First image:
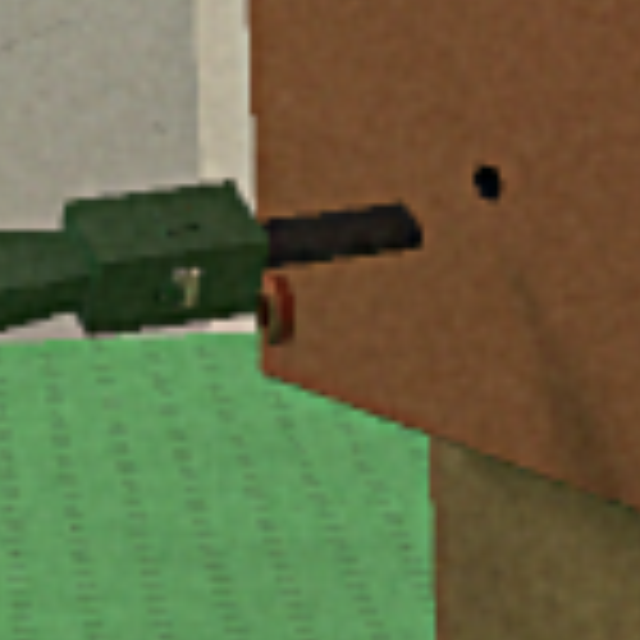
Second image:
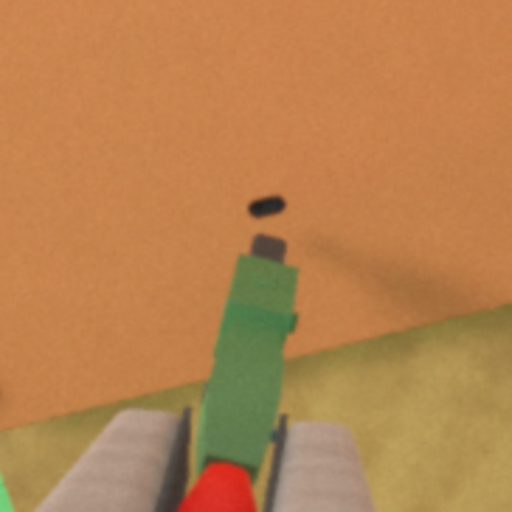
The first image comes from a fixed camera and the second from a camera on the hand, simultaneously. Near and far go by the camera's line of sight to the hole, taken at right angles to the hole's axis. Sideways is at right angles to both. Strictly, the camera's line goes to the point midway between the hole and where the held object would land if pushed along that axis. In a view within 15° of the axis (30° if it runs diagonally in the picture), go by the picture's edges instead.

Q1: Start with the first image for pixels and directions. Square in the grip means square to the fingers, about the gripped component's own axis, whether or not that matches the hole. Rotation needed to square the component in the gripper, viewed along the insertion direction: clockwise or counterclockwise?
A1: Counterclockwise
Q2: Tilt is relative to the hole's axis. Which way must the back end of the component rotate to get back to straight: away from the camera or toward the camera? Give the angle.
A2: Away from the camera, 2.4°
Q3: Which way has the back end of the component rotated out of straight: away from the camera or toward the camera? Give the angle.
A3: Toward the camera, 2.4°
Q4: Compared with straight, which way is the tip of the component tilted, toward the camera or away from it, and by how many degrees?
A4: Away from the camera, 2.4°
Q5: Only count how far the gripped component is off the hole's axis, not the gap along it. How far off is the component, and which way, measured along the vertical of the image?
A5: 2 mm toward the bottom
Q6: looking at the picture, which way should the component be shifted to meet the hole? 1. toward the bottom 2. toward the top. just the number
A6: 2
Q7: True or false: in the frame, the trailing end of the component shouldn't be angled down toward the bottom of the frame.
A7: True
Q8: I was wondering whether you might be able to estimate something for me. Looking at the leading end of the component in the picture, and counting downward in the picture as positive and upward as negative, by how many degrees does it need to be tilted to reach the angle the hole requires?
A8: +2.4°
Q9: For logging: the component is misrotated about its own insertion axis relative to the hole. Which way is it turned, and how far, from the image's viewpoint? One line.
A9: clockwise 31.6 degrees
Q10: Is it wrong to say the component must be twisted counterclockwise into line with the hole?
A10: No
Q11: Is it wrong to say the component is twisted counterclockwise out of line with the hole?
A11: Yes
